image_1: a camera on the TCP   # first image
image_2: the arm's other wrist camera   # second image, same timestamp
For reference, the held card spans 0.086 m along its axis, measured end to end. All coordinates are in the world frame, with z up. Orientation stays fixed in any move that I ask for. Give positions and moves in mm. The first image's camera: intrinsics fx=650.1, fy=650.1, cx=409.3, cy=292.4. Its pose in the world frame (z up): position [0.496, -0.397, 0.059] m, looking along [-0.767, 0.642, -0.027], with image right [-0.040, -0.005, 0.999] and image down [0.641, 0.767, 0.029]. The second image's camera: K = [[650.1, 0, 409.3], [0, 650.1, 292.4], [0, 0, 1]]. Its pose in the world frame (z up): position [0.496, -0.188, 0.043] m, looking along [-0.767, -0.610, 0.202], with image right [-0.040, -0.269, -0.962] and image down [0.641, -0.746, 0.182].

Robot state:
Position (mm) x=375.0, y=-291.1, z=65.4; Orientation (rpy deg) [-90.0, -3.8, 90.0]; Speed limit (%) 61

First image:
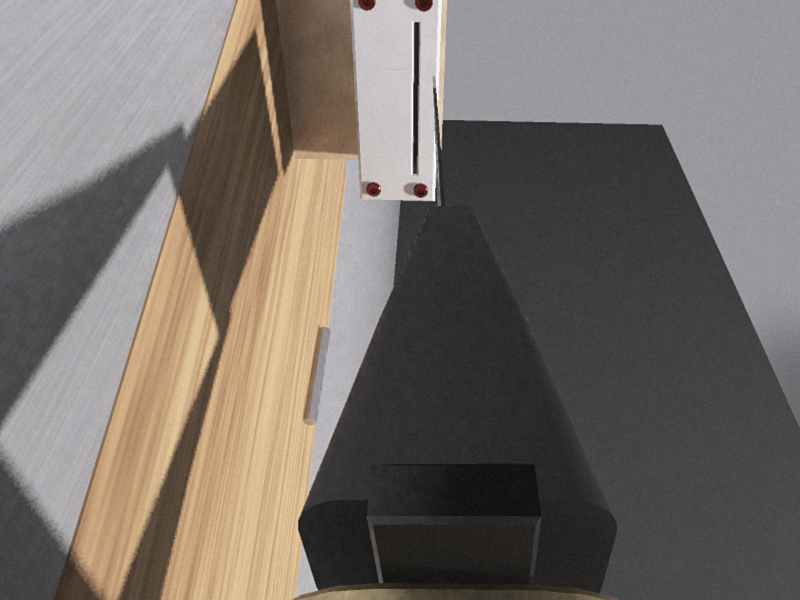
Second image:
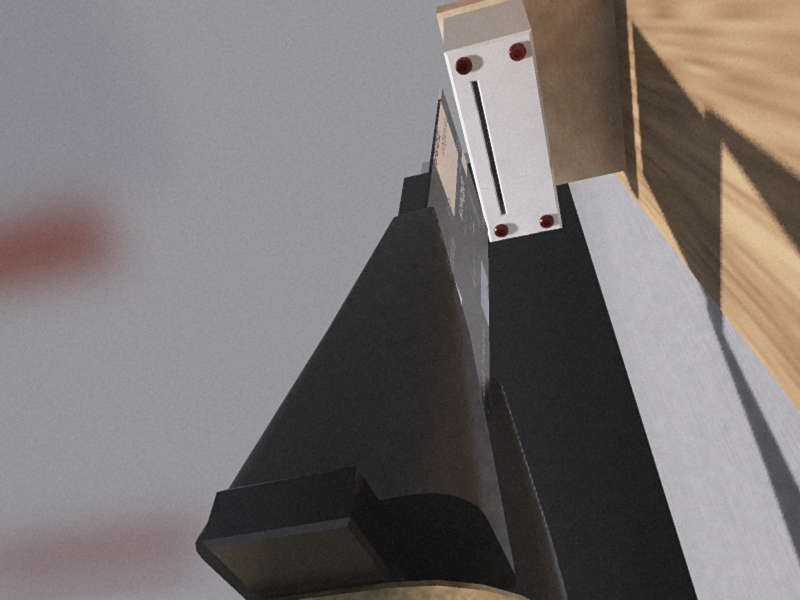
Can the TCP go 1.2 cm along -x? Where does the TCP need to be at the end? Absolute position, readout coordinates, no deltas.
x=363.0, y=-291.1, z=65.4
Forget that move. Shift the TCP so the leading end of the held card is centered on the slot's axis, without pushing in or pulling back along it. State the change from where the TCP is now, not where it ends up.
x=0.0, y=-8.6, z=-7.8
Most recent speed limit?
61%
